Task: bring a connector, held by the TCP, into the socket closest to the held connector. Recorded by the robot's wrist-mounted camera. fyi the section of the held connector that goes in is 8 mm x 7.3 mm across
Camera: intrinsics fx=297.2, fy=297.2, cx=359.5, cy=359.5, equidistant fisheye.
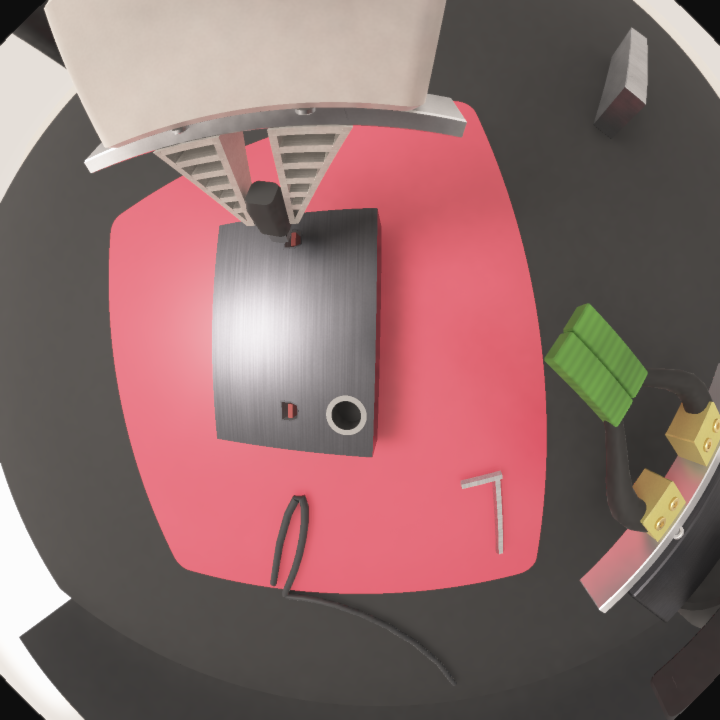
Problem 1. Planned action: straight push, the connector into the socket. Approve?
No. Tilt the connector's tail end 10.9 degrees left and 4.4 degrees down in the image, pivoting on its leading end. Twist it 12.3 degrees counterclockwise, as seen from its tail end. Shift the connector 2 mm right. Then guide it straight in.
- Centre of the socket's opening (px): (292, 238)
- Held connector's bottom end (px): (282, 234)
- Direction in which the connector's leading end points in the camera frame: [-0.05, 0.00, 1.00]
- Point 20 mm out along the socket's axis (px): (274, 223)
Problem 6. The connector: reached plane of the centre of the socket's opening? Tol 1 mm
No
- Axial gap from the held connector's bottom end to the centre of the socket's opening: 6 mm
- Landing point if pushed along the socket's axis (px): (287, 239)
